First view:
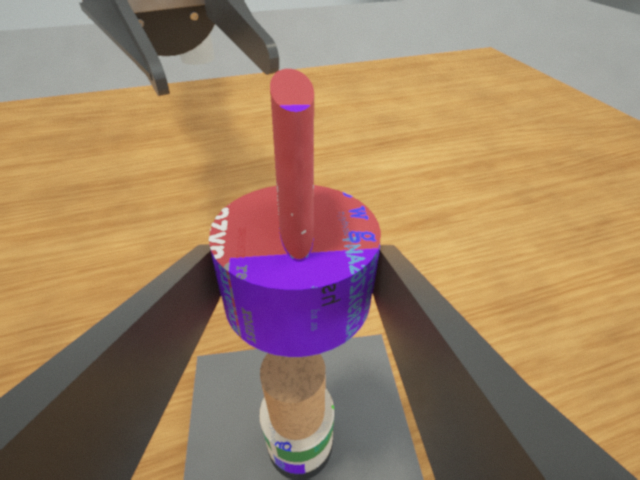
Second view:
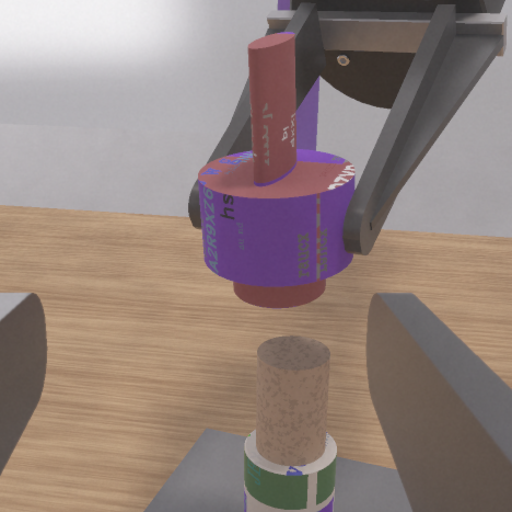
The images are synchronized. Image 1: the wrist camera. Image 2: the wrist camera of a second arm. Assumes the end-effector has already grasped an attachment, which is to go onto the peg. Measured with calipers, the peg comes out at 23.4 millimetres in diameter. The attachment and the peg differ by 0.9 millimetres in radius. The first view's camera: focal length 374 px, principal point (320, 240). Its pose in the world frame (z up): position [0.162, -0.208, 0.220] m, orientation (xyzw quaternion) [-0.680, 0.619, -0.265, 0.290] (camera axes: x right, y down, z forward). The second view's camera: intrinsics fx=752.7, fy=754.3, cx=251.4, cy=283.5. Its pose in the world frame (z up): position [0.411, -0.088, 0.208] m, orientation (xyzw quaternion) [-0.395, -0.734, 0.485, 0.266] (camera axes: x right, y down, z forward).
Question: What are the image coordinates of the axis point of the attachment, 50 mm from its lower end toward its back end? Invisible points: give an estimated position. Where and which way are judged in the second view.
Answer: (274, 123)
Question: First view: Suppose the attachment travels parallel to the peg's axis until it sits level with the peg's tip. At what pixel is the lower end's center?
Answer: (301, 355)
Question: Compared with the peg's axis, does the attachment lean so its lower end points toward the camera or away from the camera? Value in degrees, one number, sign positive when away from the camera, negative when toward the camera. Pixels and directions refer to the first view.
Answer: -4.4
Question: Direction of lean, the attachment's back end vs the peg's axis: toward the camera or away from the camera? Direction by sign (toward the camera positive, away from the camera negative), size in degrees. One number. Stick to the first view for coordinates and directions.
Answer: -4.4
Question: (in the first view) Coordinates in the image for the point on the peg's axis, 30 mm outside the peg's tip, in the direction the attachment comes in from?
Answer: (287, 321)
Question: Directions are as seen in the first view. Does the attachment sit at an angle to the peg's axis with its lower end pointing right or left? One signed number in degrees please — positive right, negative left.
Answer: -1.4
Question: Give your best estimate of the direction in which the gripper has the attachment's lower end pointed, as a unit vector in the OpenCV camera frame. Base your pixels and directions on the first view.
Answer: [-0.02, 0.77, 0.63]
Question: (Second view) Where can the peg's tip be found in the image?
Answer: (293, 352)
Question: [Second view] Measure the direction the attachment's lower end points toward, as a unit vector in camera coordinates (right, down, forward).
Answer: [0.04, 0.89, 0.44]
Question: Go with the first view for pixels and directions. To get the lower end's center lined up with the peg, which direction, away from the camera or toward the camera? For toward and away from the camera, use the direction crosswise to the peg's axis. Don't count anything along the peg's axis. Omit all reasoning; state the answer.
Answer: toward
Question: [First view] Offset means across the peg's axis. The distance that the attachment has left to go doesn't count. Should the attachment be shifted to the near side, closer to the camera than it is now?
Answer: Yes
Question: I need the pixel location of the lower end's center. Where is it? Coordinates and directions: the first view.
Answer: (298, 317)
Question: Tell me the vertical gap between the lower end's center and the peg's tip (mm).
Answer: 24.2 mm
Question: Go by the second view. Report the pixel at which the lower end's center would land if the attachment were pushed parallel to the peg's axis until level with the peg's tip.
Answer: (277, 357)
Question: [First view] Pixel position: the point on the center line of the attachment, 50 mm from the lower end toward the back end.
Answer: (294, 181)
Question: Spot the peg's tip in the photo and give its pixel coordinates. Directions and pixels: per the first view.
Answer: (292, 370)
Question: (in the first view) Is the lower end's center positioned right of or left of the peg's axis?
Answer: right
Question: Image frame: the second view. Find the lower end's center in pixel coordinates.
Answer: (279, 286)
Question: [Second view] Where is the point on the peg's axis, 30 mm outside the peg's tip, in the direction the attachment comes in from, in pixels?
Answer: (296, 264)
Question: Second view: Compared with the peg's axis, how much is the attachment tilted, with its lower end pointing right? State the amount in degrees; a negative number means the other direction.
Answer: 2.7
